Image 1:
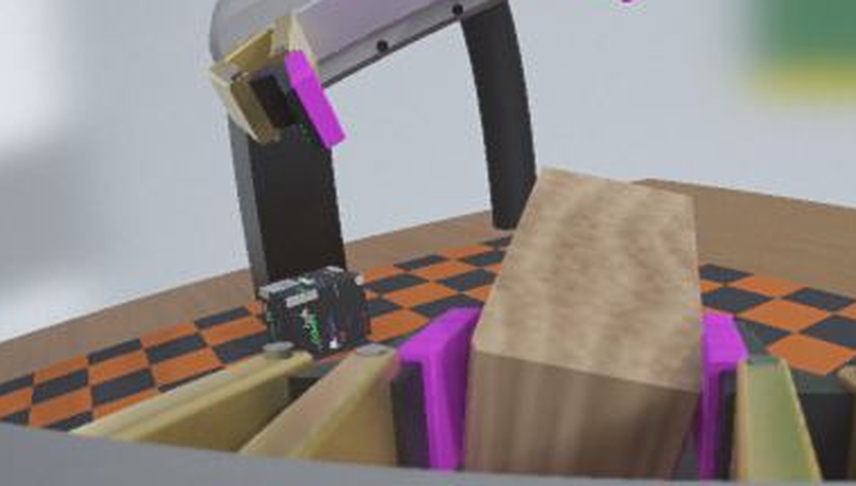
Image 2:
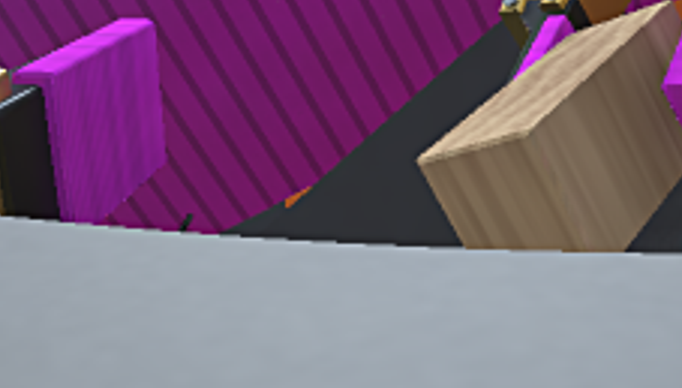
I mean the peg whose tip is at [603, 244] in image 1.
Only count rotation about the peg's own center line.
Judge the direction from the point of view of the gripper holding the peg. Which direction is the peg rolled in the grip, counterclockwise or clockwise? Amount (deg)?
clockwise, 12 degrees
